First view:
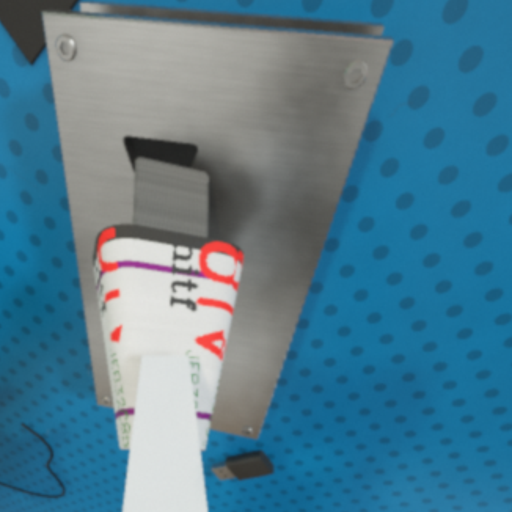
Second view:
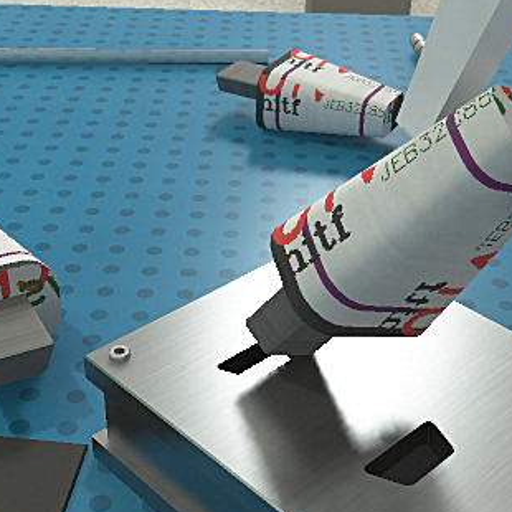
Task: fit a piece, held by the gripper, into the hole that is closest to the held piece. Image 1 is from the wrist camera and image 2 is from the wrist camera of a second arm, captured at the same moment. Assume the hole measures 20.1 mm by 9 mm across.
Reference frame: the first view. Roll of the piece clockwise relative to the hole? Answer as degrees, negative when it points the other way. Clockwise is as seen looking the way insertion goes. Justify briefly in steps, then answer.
Across its tip, its midline runs from x=135, y=168 to x=201, y=182
Matched to the hole, that would run from x=135, y=176 to x=203, y=175
So it's rolled about 18° clockwise
So: 18
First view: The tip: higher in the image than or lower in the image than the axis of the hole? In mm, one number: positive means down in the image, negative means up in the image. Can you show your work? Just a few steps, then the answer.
Tip at x=169, y=175, hole at x=159, y=159
Gap along the axis ≈ 4.0 mm
Pushed straight in, it lands at x=172, y=170
Its miss has a component of 9.2 px down in the image
Scale that way ≈ 4.29 px/mm
Offset = 9.2 / 4.29 = 2.1 mm
So: 2.1
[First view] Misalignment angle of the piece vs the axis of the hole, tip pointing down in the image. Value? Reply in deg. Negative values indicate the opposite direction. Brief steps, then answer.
Tip at x=169, y=175
30 mm back along its center line: x=166, y=285
If it were straight, that would be at x=135, y=224
The difference has a component of 68.8 px down in the image
At about 4.13 px/mm, that's 68.8 / 4.13 = 16.7 mm
Its back end leans asin(16.7 / 30) = 34° that way, so its tip points up in the image
So: -34
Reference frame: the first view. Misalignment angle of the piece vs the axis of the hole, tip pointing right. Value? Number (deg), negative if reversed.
-11
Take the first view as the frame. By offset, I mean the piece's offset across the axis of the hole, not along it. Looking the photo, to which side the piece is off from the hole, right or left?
Right
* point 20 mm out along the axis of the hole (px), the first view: x=137, y=188
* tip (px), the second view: x=283, y=338
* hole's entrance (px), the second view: x=264, y=356
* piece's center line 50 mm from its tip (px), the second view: x=446, y=201
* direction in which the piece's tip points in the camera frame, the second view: [-0.54, 0.51, 0.67]
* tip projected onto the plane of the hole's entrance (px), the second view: x=282, y=353
